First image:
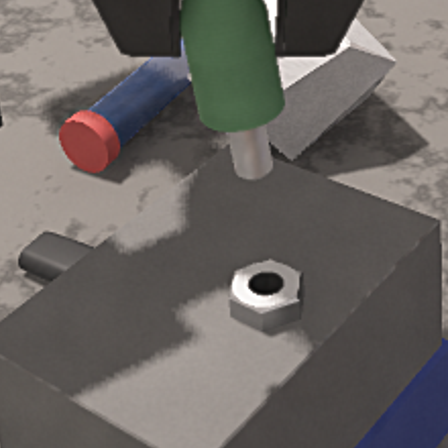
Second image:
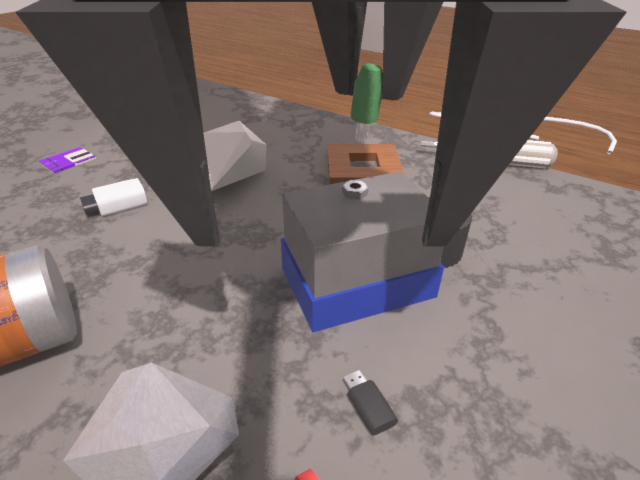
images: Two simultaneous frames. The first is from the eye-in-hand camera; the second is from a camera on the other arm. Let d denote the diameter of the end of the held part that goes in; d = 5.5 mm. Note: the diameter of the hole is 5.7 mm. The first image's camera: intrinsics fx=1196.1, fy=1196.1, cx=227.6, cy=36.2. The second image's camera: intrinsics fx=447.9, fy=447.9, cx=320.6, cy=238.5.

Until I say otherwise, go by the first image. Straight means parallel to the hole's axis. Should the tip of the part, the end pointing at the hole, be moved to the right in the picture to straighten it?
No

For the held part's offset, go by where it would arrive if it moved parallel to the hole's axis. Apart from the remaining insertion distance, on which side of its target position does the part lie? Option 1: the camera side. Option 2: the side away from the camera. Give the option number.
1

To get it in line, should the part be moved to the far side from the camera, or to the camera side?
To the far side from the camera, 2.1 mm.

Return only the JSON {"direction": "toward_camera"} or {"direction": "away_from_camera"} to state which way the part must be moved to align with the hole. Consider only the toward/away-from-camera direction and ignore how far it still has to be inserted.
{"direction": "away_from_camera"}
